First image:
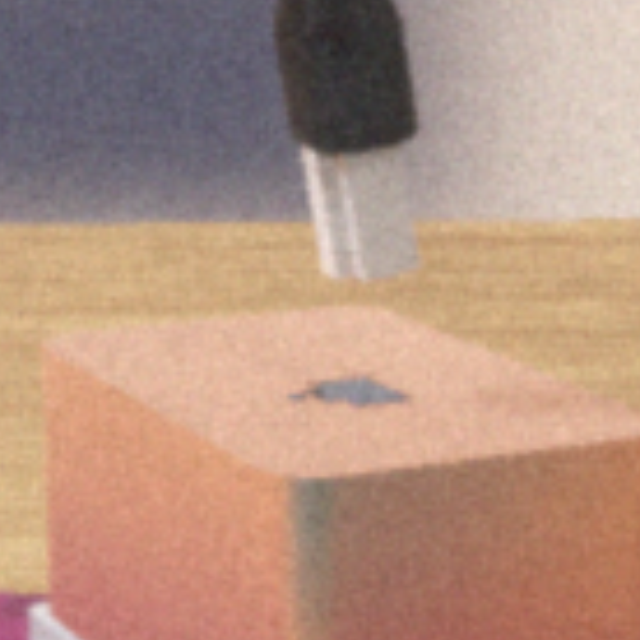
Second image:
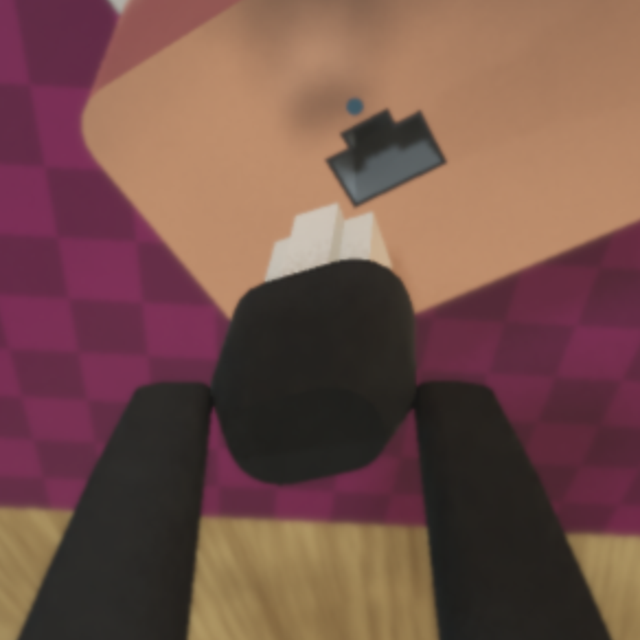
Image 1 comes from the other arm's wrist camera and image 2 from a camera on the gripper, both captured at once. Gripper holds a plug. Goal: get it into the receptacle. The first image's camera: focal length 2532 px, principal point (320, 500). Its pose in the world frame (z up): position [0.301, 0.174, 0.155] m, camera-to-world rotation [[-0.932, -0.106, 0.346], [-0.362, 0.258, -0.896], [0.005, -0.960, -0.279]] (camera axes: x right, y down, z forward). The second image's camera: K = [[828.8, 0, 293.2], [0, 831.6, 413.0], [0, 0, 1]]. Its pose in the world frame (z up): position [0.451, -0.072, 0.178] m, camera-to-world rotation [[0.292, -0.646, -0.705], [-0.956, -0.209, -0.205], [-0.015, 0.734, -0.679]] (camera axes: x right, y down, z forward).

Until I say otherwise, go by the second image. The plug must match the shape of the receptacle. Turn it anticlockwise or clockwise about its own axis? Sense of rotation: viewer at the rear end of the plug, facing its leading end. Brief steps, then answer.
Across its leading end, its midline runs from (286, 265) to (382, 237)
Matched to the receptacle, that would run from (289, 272) to (379, 230)
So it's rolled about 9° clockwise
Answer: anticlockwise
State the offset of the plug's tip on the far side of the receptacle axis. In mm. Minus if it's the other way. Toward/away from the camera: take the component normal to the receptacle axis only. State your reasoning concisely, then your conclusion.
The second image: leading end at (333, 251), receptacle at (386, 161)
The first image: leading end at (375, 266), receptacle at (361, 391)
Let g be the gap along the axis, d the offset away from the second image's camera, and s the offset to the right in the second image
s ≈ -7.0 mm
In the second image it looks 8.9 mm out along the axis: 0.51 g + 0.86 d + 0.05 s = 8.9
In the first image it looks 14.2 mm out along the axis: 0.97 g + 0.02 d + 0.24 s = 14.2
Solving: g = 16.3 mm, d = 1.1 mm
Answer: 1.1
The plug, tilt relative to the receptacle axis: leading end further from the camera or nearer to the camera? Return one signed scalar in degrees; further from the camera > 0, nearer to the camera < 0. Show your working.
If it were straight, the plug would be seen about 36° from end-on
It's seen about 27° from end-on
Its rear end leans 36 - 27 = 9° nearer to the camera, so its leading end points further from the camera
Answer: 9
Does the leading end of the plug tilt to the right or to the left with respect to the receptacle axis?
right
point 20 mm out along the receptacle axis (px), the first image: (363, 223)
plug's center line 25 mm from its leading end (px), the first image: (340, 48)
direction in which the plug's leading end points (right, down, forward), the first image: [0.16, 0.92, 0.35]
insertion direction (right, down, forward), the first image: [-0.01, 0.96, 0.28]
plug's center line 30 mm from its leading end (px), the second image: (308, 412)
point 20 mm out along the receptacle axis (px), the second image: (397, 258)
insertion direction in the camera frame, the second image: [0.02, -0.73, 0.68]
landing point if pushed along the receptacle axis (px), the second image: (331, 174)
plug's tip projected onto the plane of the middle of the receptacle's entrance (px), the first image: (374, 406)
